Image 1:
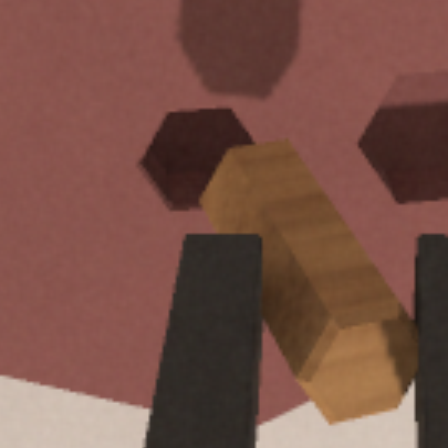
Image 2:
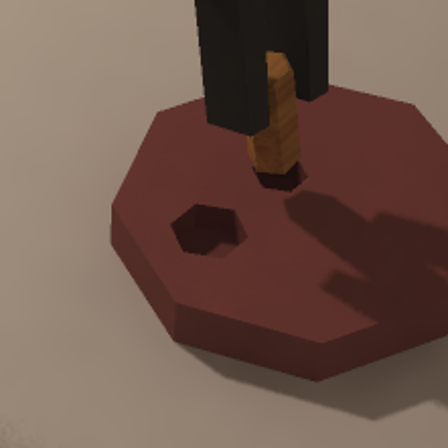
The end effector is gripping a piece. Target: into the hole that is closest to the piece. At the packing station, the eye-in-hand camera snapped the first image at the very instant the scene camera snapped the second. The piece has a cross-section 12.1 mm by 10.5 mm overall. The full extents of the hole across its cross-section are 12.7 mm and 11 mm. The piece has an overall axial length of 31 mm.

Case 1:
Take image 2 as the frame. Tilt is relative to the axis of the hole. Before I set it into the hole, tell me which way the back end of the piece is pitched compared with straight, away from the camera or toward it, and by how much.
Toward the camera by 8°

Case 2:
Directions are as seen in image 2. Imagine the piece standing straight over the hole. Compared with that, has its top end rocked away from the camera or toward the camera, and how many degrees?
Toward the camera, 8 degrees.

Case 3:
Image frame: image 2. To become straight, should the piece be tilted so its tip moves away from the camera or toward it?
It should be tilted so its tip moves toward the camera.

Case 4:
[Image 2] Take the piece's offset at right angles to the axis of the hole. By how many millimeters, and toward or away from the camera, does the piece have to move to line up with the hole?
4.5 mm away from the camera.

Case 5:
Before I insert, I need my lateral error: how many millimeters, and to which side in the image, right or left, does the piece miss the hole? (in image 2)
1.7 mm, left

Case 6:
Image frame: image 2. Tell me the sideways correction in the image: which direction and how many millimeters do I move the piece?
Right, 1.7 mm

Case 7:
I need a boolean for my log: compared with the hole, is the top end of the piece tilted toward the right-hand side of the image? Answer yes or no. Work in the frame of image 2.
no
